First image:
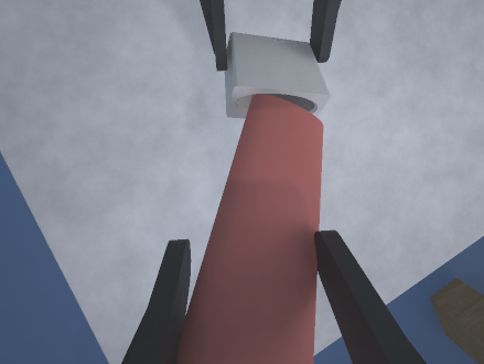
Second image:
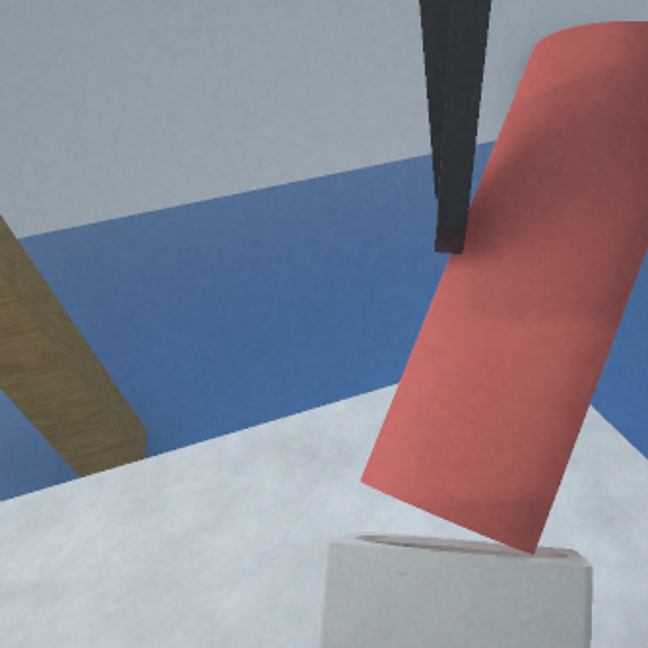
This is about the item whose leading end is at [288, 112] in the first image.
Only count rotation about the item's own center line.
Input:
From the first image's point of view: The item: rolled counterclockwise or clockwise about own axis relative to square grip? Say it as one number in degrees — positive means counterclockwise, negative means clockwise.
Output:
-21.0
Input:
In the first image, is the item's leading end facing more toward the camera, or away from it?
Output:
away
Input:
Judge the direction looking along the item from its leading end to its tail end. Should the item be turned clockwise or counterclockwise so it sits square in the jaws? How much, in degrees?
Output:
clockwise, 21.0 deg
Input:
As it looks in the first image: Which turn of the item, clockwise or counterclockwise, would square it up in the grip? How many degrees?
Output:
counterclockwise, 21.0 deg
